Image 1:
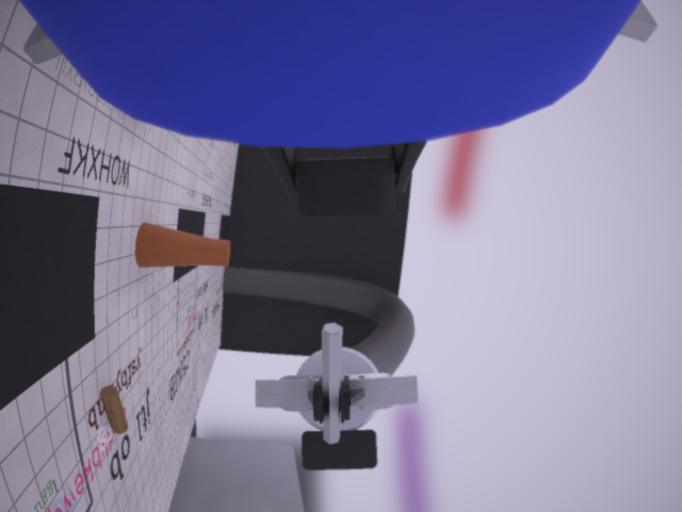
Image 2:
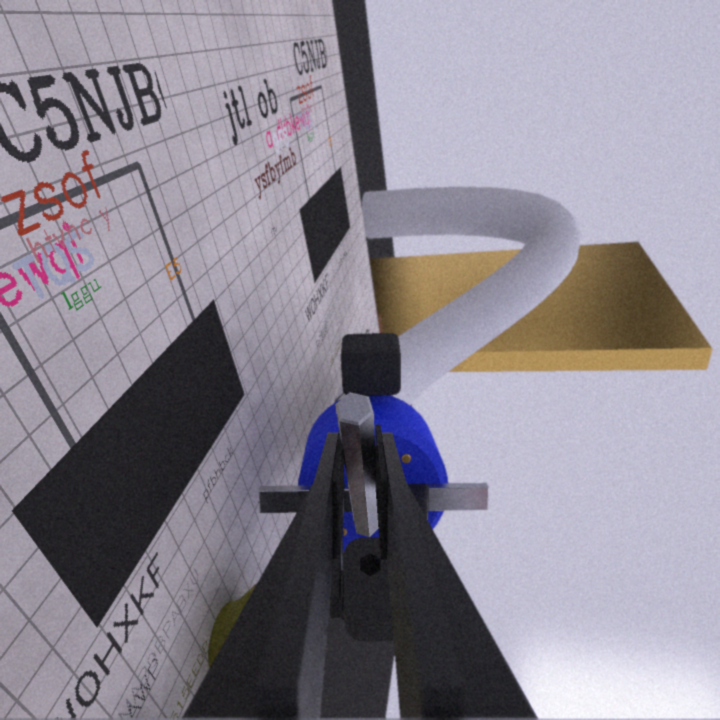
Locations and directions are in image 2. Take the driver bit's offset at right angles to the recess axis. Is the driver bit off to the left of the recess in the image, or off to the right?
It's off to the left.
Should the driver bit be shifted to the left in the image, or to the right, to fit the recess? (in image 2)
It should be shifted to the right.
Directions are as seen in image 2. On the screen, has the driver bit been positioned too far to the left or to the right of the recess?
It has been positioned too far to the left.
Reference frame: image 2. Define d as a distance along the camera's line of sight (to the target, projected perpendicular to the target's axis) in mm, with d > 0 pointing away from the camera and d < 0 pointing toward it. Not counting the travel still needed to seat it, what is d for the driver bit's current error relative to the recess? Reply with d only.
-8.3
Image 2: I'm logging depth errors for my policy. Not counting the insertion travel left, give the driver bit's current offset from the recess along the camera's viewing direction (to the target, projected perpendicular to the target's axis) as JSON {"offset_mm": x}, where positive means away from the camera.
{"offset_mm": -8.3}
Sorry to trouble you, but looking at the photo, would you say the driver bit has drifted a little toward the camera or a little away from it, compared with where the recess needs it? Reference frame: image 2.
toward
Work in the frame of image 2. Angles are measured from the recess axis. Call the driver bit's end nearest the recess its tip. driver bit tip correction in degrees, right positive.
-3
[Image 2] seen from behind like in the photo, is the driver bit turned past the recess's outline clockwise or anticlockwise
anticlockwise
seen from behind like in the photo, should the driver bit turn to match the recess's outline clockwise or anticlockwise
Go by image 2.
clockwise
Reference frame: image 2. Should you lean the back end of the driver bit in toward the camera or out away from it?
away
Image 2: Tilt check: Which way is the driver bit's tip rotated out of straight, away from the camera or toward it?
The tip is rotated 9° away from the camera.
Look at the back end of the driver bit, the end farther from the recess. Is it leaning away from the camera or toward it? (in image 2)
Toward it
